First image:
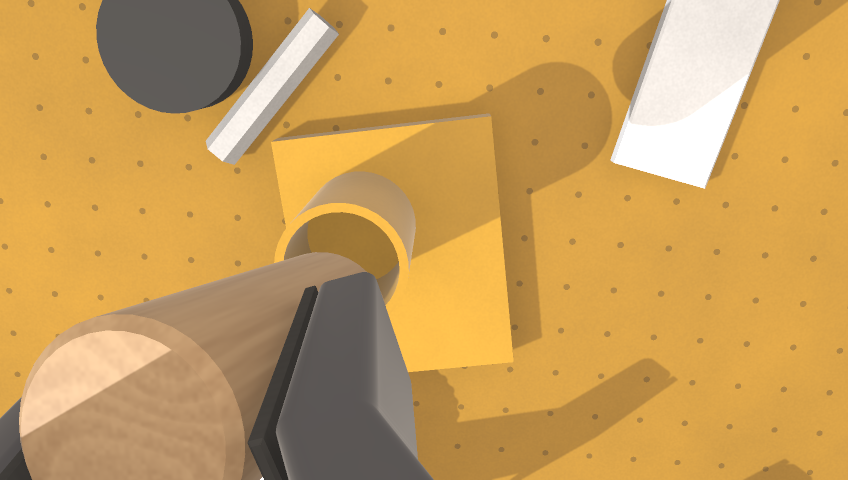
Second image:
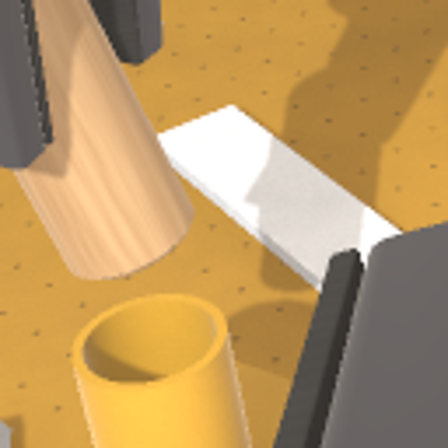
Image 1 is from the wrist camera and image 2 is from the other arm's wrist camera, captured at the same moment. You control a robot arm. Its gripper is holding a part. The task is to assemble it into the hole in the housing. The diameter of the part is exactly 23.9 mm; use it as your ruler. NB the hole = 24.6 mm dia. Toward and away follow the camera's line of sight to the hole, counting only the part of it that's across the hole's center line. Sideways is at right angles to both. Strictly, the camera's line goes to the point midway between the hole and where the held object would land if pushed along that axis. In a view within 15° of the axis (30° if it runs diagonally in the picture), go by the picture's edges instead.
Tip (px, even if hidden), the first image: [324, 317]
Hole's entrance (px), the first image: [341, 268]
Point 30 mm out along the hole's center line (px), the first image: [316, 323]
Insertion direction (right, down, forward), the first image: [0.03, -0.27, 0.96]
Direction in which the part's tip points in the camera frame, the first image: [0.18, -0.08, 0.98]
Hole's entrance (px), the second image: [149, 340]
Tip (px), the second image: [133, 241]
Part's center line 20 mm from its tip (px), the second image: [84, 151]
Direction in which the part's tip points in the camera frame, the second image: [0.29, 0.80, 0.52]
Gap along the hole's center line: 22.9 mm
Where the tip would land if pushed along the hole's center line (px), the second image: [157, 343]
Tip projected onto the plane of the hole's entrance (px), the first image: [342, 276]
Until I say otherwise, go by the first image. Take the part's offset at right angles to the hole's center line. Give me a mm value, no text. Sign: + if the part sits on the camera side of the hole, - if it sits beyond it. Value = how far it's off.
-1.5
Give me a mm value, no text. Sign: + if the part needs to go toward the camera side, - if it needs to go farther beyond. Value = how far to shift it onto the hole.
1.5
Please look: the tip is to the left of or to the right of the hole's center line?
Right
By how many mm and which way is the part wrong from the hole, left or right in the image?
0.9 mm right
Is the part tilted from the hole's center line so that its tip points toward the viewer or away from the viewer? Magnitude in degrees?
6 degrees away
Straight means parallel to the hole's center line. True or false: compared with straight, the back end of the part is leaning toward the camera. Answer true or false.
true
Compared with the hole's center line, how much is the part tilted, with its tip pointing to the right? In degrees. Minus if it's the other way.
12
